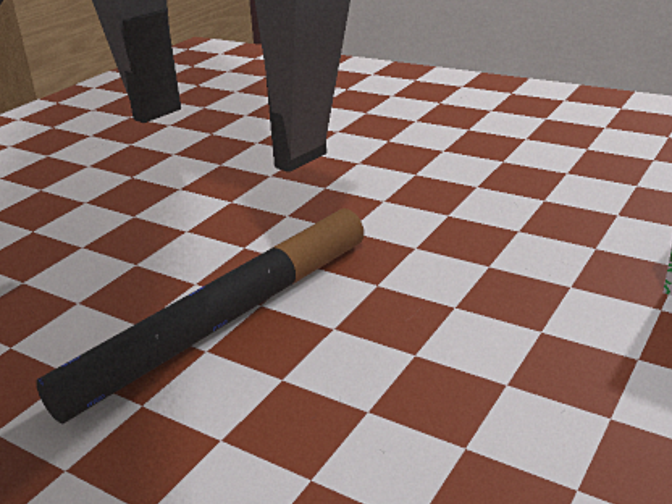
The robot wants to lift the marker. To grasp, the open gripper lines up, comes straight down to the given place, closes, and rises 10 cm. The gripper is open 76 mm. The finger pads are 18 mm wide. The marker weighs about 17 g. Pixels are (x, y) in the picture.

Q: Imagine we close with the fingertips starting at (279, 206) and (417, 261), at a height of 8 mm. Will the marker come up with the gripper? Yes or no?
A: Yes
